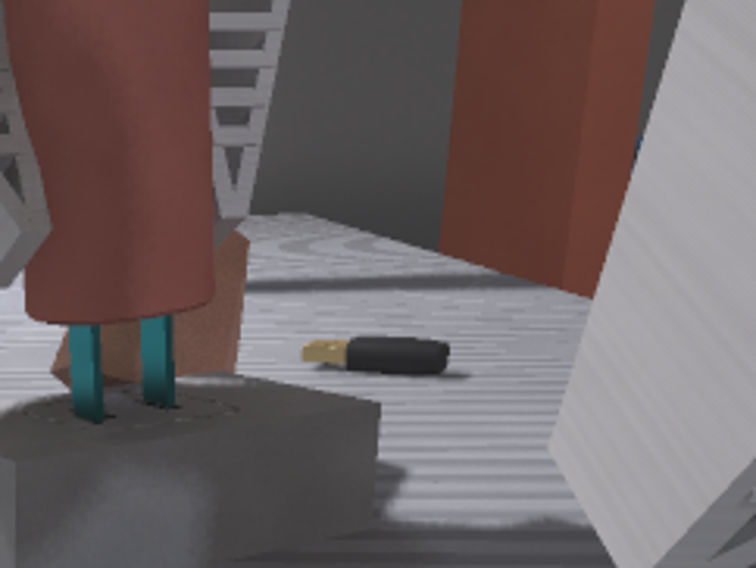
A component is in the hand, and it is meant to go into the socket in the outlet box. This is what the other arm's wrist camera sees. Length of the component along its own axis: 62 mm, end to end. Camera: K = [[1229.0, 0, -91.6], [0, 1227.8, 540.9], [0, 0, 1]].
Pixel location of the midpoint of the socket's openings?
(127, 409)

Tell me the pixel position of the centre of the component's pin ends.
(124, 412)

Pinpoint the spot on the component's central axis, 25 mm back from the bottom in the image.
(116, 245)

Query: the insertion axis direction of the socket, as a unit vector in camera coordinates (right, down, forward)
[0.03, 0.95, 0.30]

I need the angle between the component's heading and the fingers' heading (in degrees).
36

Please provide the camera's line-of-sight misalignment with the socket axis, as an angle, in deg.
79

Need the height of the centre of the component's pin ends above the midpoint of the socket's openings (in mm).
0.7

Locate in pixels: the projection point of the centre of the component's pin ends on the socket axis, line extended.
(127, 404)

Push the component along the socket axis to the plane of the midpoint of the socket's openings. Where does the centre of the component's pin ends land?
(124, 417)

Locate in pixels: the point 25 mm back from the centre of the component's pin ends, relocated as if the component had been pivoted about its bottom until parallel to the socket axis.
(127, 243)

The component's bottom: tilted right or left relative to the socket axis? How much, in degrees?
4° right

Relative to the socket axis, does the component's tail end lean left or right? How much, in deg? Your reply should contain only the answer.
4° left

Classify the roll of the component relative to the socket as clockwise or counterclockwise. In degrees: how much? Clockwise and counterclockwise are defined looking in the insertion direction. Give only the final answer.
3° clockwise

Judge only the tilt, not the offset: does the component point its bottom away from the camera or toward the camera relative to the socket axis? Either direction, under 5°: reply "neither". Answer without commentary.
neither

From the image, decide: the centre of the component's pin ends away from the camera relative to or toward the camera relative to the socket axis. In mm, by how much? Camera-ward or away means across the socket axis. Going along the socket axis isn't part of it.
Can't tell exactly from this view: somewhere between 8.0 mm toward and 3.0 mm away. I'd look again from closer, or from another side.
